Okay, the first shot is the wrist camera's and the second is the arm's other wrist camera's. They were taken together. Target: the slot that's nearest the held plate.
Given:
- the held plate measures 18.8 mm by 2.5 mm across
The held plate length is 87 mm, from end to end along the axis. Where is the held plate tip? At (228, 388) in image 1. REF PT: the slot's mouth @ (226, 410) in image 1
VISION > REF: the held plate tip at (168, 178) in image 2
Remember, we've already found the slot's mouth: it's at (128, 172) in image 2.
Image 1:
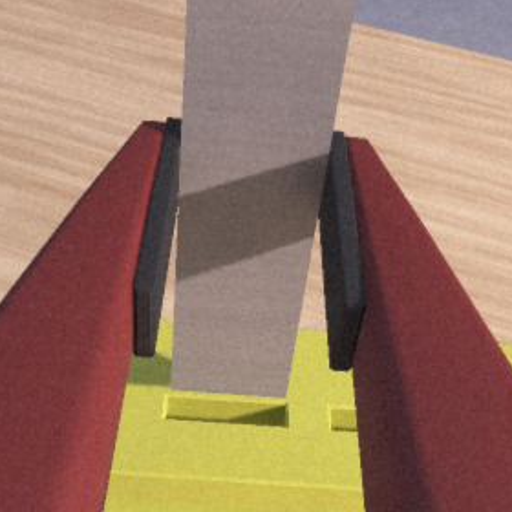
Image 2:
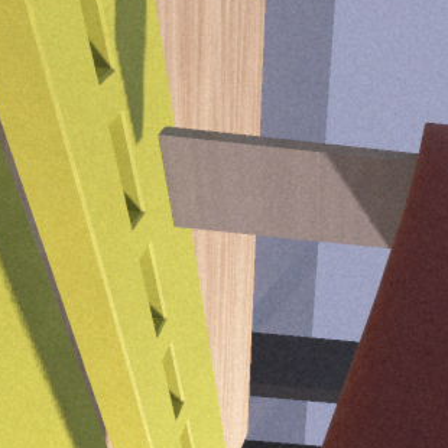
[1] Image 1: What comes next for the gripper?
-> It's lined up and straight, so push it straight in.
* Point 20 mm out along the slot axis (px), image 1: (234, 332)
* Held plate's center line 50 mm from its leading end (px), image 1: (254, 148)
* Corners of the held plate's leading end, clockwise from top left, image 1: (172, 377), (285, 385), (285, 399), (170, 390)
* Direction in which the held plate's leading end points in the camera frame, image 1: [-0.09, 0.84, 0.54]
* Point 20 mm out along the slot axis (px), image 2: (252, 185)
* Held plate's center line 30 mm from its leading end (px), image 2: (353, 197)
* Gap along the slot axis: 0.0067 m
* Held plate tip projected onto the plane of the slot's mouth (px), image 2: (126, 174)
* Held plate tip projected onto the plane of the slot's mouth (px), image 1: (226, 412)
